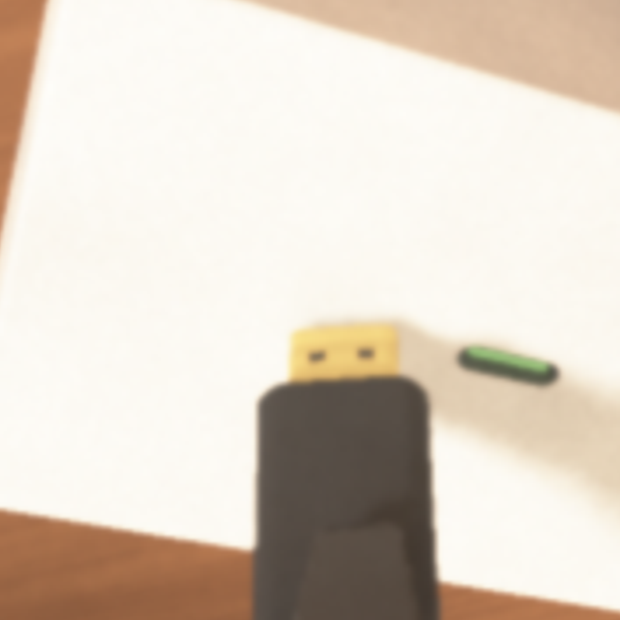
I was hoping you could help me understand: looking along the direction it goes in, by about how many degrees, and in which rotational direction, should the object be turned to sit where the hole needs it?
23° clockwise

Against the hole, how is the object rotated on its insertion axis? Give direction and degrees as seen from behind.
Anticlockwise 23°

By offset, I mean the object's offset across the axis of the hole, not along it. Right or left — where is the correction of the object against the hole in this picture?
Right

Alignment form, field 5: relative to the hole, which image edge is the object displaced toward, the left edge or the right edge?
Left edge

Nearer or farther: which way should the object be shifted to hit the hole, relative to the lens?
Farther
